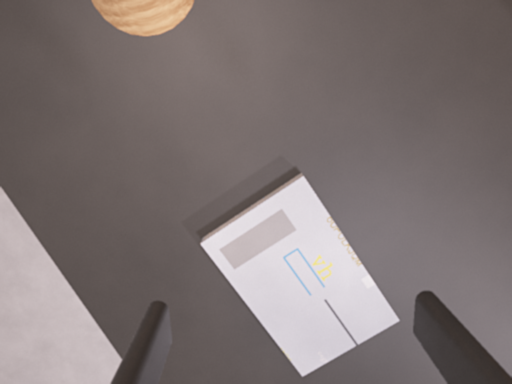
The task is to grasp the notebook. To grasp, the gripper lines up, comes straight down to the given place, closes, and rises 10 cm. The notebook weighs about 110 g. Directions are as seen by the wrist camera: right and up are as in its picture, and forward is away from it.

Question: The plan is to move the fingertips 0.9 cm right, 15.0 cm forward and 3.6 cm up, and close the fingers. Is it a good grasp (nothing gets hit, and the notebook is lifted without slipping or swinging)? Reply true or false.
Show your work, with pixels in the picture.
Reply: Open fingertips: [229, 200] and [338, 196]
Their height above the table: 0.7 cm
Way in: clear.
The fingers overlap it by 0.5 cm from their tips.
They meet a corner or a slope.
That's too steep for friction to hold.
Answer: false

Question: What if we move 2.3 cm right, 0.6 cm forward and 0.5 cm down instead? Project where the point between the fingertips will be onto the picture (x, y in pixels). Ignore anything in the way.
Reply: [358, 328]

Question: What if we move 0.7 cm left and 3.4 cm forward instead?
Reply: [266, 291]
